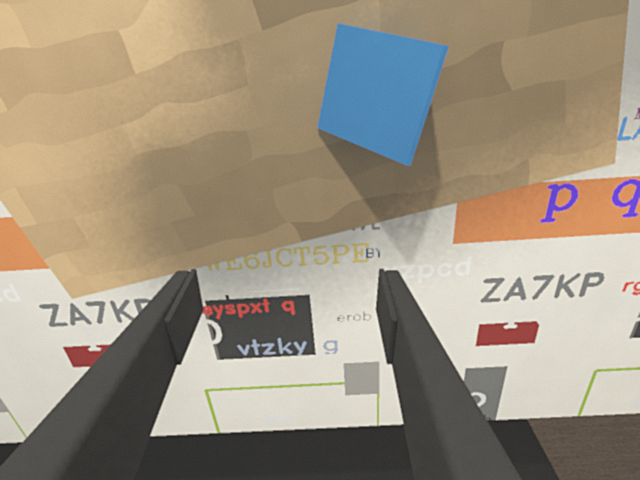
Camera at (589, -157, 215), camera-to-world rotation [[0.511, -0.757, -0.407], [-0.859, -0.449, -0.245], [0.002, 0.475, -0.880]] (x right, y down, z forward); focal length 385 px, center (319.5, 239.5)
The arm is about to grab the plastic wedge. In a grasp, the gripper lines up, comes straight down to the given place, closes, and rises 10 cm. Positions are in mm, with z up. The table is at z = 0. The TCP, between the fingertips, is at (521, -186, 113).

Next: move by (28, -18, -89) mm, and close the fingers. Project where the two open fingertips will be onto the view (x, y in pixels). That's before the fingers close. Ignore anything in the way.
(302, 162) and (414, 162)

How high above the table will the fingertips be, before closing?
24 mm

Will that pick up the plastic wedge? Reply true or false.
false
